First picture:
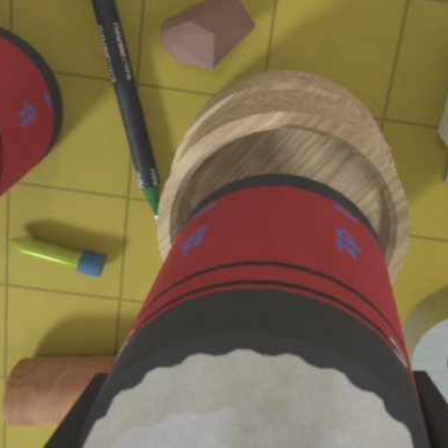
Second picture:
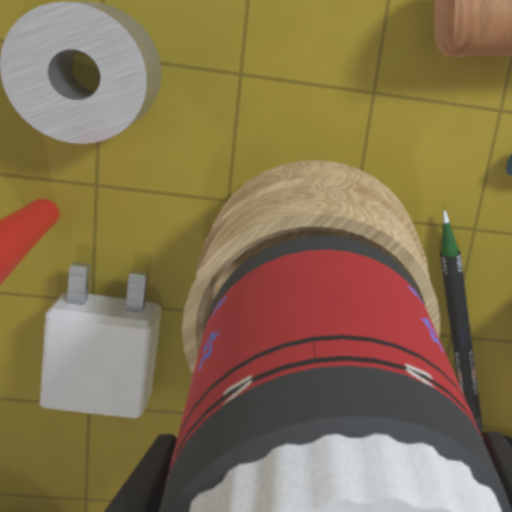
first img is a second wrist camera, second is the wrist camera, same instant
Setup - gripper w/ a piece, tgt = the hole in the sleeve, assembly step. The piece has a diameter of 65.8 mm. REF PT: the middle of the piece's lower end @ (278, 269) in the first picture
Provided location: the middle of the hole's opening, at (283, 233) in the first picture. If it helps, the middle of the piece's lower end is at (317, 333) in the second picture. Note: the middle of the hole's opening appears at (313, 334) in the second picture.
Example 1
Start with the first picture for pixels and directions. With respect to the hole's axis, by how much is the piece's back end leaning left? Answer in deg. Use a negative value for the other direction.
3
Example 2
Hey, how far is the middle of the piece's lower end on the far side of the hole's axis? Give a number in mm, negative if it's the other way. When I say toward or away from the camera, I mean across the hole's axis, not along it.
6.9
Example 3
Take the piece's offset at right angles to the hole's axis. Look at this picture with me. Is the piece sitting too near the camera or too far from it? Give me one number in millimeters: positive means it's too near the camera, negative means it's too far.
-6.9 mm
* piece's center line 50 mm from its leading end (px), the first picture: (264, 392)
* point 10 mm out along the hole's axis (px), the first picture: (283, 249)
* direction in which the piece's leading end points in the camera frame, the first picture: [0.05, -0.25, 0.97]
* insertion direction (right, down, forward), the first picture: [0.00, -0.27, 0.96]
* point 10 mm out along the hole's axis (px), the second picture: (312, 352)
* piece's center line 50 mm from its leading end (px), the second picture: (329, 466)
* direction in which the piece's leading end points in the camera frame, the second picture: [-0.12, -0.28, 0.95]
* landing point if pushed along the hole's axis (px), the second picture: (317, 315)
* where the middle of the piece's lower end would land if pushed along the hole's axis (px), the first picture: (278, 251)
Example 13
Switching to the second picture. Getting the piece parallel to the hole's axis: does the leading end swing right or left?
right
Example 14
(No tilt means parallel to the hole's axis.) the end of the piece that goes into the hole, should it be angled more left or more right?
right
